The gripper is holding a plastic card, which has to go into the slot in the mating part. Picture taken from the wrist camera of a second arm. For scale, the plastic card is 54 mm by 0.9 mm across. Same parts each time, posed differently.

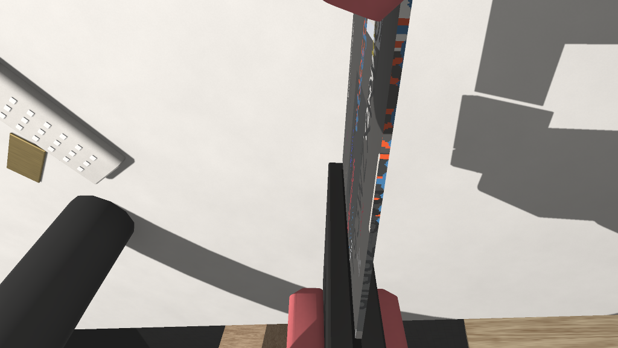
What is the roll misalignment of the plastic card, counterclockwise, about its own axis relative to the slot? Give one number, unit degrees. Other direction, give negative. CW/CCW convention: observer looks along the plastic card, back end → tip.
0.0

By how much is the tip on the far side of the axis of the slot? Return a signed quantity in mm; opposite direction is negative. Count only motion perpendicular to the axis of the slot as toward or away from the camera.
0
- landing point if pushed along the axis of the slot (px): (348, 230)

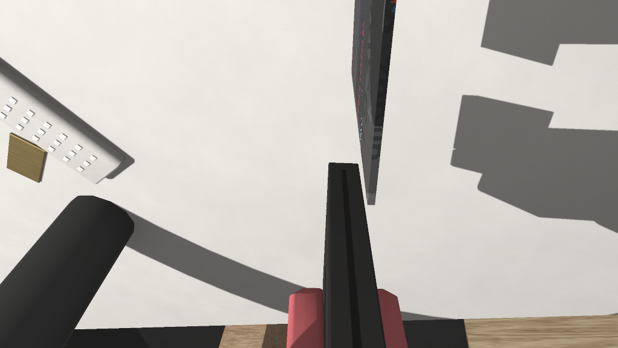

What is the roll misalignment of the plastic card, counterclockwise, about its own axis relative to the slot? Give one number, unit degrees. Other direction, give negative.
-1.1

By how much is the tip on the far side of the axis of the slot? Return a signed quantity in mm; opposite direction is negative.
3
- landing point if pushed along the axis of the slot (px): (349, 221)
